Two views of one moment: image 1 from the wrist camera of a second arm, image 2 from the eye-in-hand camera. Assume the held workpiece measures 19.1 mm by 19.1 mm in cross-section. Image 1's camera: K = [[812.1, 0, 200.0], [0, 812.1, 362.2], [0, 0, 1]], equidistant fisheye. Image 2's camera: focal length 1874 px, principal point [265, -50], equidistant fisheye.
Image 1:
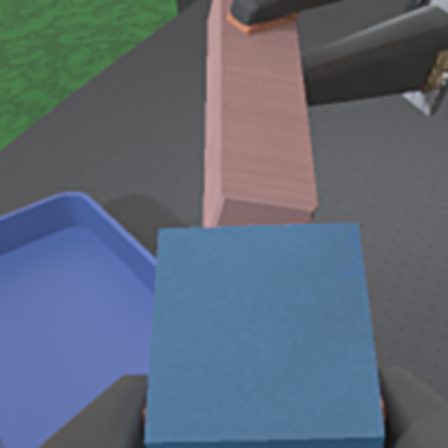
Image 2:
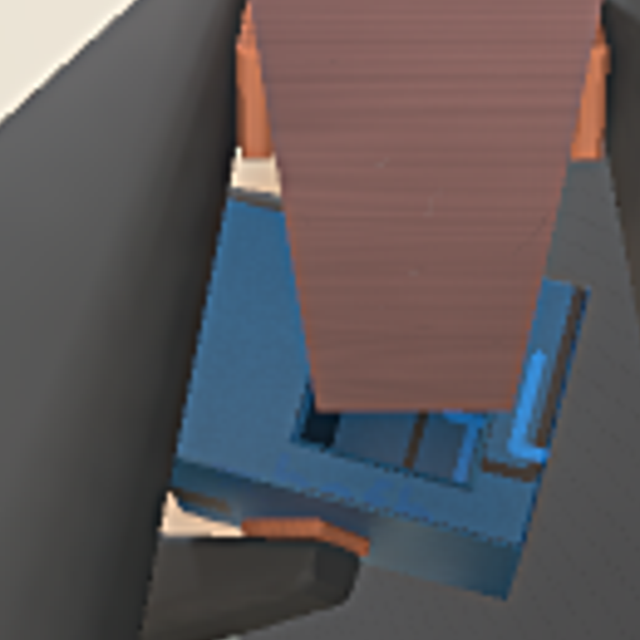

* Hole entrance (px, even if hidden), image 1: [262, 322]
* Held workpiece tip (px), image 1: [258, 234]
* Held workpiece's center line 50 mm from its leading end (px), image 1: [252, 85]
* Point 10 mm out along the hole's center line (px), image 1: [260, 279]
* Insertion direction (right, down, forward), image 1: [-0.02, 0.83, -0.55]
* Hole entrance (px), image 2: [406, 379]
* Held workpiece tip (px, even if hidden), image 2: [415, 322]
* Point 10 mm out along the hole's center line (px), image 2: [406, 354]
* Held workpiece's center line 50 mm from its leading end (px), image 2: [420, 129]
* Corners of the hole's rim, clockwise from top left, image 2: [346, 278], [511, 320], [468, 482], [298, 437]
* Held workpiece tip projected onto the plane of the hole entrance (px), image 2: [415, 380]
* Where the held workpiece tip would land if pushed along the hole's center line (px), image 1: [261, 325]
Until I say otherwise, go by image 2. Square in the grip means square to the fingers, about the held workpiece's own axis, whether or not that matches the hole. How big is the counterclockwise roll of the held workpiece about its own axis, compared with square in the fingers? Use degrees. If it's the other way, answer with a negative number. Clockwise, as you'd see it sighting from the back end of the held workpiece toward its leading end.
0
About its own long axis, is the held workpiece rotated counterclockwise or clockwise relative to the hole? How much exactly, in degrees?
Counterclockwise, 15 degrees
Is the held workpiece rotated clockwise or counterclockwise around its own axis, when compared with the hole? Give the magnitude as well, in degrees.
Counterclockwise, 15 degrees
